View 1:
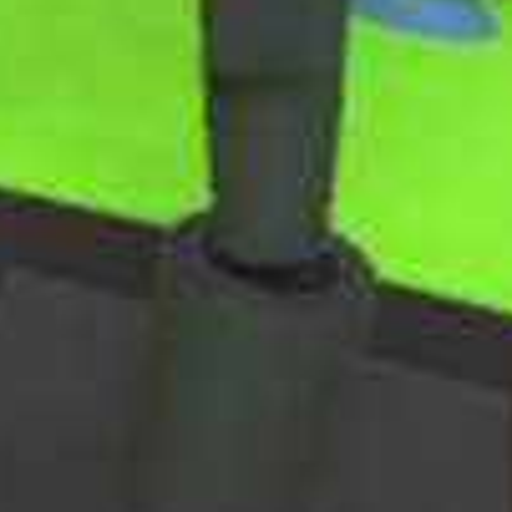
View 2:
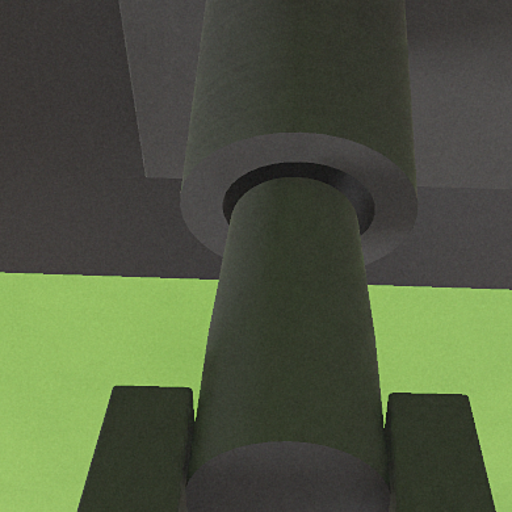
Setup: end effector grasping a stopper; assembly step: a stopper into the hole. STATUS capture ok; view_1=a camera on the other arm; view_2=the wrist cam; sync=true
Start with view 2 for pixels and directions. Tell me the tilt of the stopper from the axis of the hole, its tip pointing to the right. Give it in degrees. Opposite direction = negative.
-0.5
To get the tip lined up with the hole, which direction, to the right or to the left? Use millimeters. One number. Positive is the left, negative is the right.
-0.5
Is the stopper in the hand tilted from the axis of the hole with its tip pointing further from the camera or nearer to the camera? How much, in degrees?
Further, 10.7 deg
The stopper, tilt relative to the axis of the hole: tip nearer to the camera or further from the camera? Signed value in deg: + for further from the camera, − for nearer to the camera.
+10.7
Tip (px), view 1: (270, 238)
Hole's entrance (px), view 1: (272, 257)
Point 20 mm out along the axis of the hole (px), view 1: (303, 125)
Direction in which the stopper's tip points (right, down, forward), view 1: [0.04, 0.87, 0.50]
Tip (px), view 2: (294, 225)
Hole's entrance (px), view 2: (298, 210)
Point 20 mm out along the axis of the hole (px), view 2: (293, 351)
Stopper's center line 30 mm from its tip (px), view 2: (289, 430)
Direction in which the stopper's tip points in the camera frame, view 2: [0.02, -0.61, 0.79]
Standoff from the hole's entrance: 3.0 mm
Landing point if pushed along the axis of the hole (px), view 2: (295, 206)
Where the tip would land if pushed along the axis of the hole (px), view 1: (266, 257)
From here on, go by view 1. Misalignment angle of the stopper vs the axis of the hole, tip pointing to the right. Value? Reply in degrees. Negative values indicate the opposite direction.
+10.6
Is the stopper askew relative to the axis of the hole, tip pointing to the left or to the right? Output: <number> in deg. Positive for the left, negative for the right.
-10.6
